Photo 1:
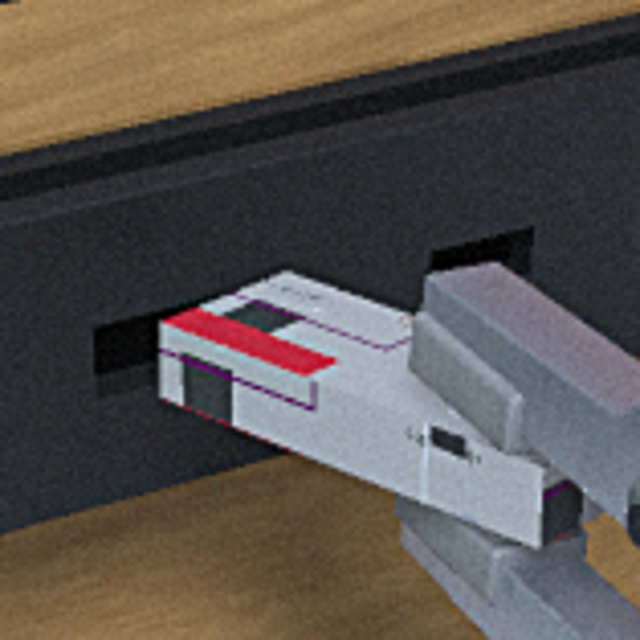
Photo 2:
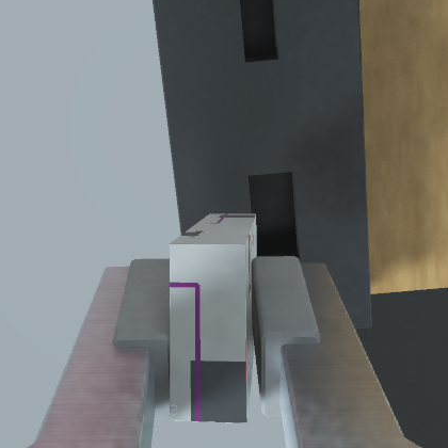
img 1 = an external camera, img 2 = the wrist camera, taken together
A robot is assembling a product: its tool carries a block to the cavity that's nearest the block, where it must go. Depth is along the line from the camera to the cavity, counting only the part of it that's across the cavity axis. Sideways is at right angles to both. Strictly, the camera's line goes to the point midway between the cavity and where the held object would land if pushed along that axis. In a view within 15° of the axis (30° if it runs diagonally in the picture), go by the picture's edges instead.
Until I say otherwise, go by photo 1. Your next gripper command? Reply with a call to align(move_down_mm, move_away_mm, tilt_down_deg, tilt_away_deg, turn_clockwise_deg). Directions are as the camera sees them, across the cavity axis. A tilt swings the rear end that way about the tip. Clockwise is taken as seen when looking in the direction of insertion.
align(5.1, 9.5, 18, -10, -4)
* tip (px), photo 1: (225, 333)
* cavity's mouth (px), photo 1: (175, 342)
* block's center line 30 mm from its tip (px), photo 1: (409, 403)
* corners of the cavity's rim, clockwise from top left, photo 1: (92, 326), (254, 285), (255, 357), (96, 399)
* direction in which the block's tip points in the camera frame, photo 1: [-0.75, -0.32, 0.58]
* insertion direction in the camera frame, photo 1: [-0.48, -0.49, 0.73]
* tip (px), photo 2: (233, 266)
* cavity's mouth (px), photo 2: (274, 219)
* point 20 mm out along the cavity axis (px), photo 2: (283, 258)
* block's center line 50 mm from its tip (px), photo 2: (213, 318)
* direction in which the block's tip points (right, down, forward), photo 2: [0.10, 0.06, 0.99]
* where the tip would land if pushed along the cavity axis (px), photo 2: (230, 230)
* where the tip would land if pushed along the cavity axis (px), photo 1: (161, 272)
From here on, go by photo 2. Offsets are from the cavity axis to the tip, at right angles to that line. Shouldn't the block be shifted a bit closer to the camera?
Yes
